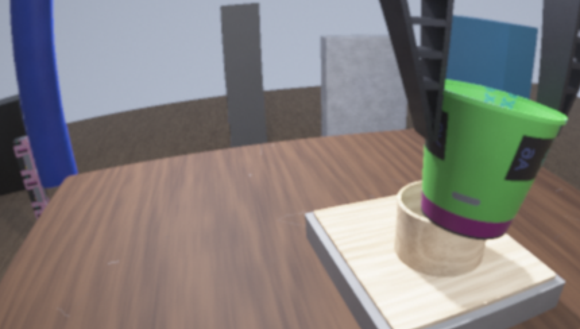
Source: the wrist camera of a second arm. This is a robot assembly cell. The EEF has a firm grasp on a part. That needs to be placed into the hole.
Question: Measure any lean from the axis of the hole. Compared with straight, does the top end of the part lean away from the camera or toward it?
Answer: away
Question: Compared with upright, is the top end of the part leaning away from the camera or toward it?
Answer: away
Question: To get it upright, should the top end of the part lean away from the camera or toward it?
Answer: toward
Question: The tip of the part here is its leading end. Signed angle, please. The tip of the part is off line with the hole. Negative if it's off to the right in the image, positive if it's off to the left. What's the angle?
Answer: 7°
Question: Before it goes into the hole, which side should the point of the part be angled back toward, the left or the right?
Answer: It should be angled back toward the right.
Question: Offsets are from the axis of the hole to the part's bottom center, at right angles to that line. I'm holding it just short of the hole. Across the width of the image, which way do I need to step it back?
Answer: To the left.
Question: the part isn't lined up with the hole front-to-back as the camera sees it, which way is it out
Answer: forward, toward the camera
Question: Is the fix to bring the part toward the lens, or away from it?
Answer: Away from the lens, 22.7 mm.
